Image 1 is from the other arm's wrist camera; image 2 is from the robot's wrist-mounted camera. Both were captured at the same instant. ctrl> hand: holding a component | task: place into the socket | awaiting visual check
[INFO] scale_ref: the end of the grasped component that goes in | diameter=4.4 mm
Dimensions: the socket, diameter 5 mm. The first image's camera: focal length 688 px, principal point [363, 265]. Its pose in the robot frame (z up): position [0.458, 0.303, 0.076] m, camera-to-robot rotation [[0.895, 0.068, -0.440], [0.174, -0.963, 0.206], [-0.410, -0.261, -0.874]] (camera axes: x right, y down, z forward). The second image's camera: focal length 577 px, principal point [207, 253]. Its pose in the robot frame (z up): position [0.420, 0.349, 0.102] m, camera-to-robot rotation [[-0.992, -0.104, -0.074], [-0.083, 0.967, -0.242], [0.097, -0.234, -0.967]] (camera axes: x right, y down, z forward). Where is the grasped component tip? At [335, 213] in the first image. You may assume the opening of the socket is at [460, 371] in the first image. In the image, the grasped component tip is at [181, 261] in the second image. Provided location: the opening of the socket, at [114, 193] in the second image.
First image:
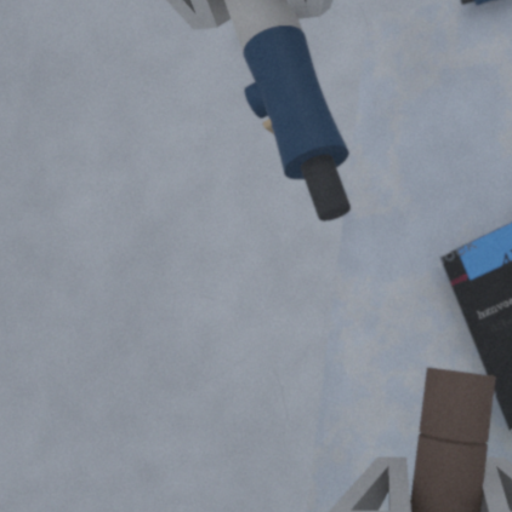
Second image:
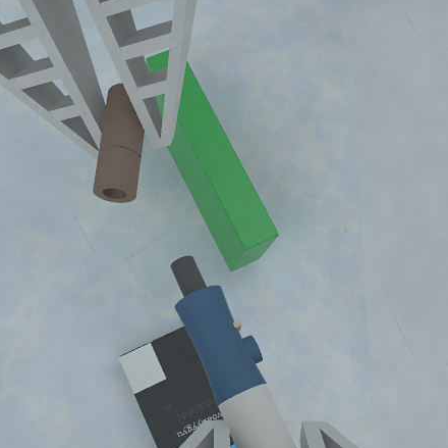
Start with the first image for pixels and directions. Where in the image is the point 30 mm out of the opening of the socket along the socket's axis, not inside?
[487, 149]

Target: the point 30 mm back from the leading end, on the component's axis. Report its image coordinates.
[263, 16]

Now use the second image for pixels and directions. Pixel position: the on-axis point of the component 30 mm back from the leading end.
[255, 424]

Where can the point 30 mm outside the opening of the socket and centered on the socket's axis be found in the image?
[94, 339]

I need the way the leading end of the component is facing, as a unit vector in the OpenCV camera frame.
[-0.41, -0.85, 0.33]

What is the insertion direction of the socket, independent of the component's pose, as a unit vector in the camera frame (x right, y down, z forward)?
[0.07, -0.94, 0.33]

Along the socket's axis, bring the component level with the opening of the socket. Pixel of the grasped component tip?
[189, 172]

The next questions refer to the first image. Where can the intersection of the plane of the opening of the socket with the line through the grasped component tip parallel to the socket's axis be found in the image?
[315, 352]

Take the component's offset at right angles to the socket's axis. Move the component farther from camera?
Yes

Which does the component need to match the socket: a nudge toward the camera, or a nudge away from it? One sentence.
It needs a nudge away from the camera.

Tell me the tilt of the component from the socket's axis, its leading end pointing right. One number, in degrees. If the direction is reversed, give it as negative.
+27

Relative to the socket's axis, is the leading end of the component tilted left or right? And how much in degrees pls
Right, 27 deg

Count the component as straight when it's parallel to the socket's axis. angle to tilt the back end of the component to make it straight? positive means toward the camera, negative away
+7°

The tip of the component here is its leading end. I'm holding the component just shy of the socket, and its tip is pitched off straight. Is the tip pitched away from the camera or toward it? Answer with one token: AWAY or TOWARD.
TOWARD

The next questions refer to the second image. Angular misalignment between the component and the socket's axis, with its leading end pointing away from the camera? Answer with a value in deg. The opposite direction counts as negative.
+6

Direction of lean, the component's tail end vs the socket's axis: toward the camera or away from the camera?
Toward
